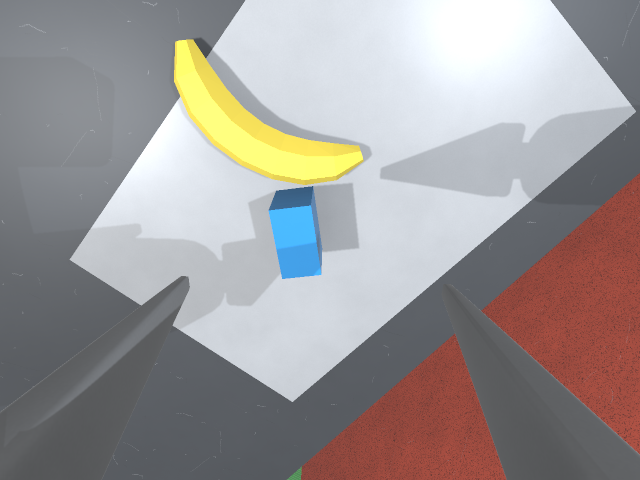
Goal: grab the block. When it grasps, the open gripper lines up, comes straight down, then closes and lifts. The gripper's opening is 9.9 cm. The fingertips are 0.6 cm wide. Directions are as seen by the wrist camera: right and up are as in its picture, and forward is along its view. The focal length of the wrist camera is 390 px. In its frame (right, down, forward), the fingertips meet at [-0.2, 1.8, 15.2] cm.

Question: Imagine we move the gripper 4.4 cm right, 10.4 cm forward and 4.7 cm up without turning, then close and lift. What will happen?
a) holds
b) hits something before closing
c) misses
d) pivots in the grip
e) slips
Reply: b

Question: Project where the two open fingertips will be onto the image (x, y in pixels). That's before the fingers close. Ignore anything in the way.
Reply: [309, 192] and [460, 197]

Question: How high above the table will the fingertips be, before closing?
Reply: 1.2 cm
